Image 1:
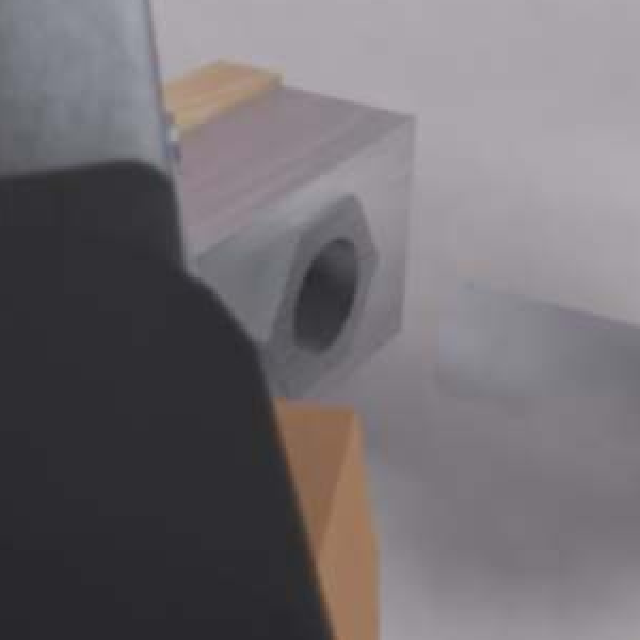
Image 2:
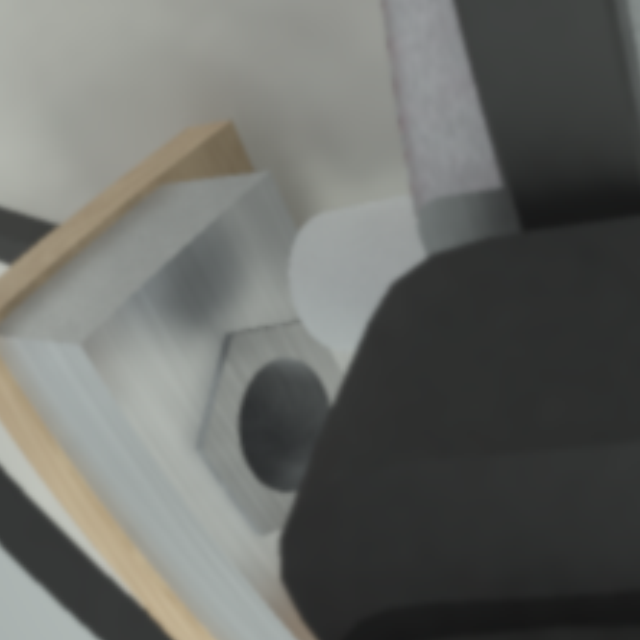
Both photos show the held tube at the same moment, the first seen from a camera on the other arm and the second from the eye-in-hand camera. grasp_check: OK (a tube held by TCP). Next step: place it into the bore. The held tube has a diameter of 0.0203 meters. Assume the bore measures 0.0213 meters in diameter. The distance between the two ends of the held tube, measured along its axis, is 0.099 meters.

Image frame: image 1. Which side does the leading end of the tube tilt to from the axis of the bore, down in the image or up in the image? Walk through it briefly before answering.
Leading end at [455, 336]
20 mm back along its center line: [570, 370]
If it were straight, that would be at [566, 374]
The difference has a component of 5.6 px up in the image
At about 5.99 px/mm, that's 5.6 / 5.99 = 0.9 mm
Its back end leans asin(0.9 / 20) = 3° that way, so its leading end points down in the image
=> down

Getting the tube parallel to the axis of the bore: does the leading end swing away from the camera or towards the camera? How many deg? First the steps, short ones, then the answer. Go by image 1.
If it were straight, the tube would be seen about 70° from end-on
It's seen about 75° from end-on
Its back end leans 75 - 70 = 5° away from the camera, so its leading end points towards the camera
=> 5 degrees away

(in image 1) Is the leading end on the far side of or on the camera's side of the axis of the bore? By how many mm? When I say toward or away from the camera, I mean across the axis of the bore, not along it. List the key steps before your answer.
Image 1: leading end at [455, 336], bore at [326, 298]
Image 2: leading end at [340, 280], bore at [287, 425]
Let g be the gap along the axis, d the offset away from image 1's camera, and s the offset downward in image 1
s ≈ -0.9 mm
In image 1 it looks 23.3 mm out along the axis: 0.9 g + 0.43 d = 23.3
In image 2 it looks -21.6 mm across the axis (down is positive): -0.97 d - 0.24 s = -21.6
Solving: g = 15.1 mm, d = 22.5 mm
=> 22.5 mm to the far side

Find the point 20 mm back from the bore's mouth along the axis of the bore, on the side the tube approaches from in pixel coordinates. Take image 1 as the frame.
[435, 335]

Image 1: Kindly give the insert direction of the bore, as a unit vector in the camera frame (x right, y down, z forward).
[-0.78, -0.23, 0.58]

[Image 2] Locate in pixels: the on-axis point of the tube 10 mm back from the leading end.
[388, 273]

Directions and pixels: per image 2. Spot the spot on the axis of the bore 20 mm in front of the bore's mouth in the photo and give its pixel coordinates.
[381, 435]

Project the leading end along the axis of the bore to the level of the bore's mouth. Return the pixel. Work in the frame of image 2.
[271, 282]

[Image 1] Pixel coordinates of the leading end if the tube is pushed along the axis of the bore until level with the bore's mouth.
[379, 311]

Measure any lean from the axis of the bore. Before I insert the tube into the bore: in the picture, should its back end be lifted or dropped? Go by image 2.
Dropped
